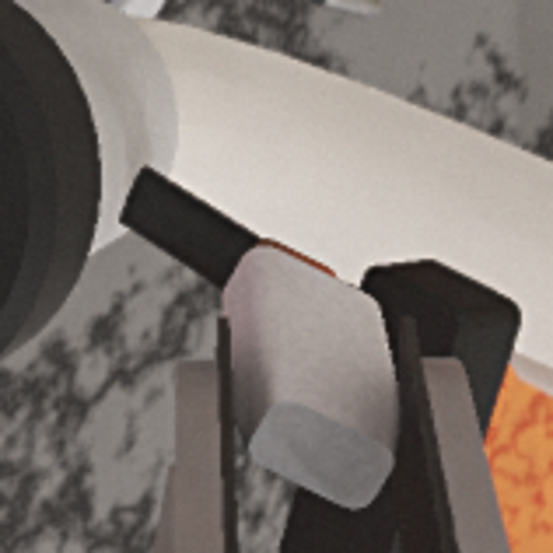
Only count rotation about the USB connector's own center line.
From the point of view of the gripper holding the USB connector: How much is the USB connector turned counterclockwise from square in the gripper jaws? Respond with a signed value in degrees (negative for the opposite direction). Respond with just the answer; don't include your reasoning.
-28
